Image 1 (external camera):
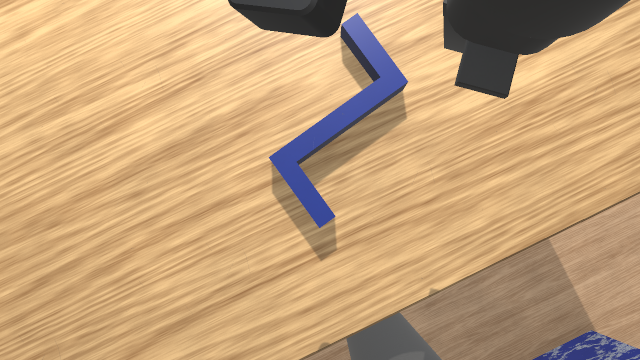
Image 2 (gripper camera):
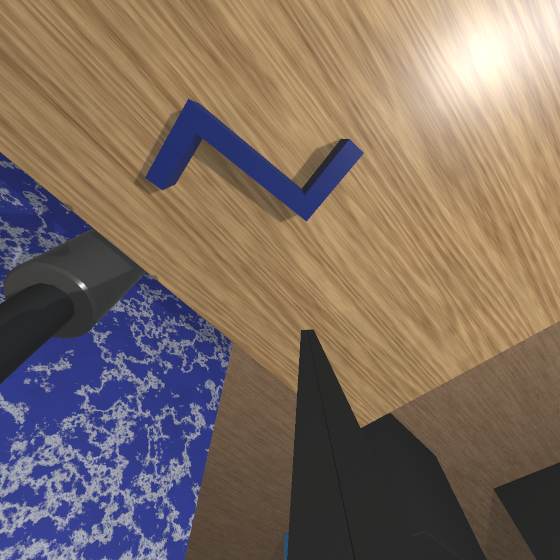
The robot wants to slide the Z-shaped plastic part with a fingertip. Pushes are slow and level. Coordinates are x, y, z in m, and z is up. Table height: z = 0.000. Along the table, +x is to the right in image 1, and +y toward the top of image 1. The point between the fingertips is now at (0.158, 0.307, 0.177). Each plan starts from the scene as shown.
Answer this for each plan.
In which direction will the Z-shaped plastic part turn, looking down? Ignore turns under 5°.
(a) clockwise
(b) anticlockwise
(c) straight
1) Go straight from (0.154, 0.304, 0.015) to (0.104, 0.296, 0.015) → b
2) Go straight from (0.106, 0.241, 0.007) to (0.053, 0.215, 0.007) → a
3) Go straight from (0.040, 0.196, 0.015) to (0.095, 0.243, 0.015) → b
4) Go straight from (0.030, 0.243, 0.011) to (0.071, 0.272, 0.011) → c
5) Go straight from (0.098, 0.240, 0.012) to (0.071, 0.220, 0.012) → a
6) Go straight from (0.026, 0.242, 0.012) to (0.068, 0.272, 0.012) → c
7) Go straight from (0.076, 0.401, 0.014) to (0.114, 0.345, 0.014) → a
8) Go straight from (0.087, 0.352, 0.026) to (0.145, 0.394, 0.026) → a
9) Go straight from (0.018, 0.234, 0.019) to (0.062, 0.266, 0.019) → c
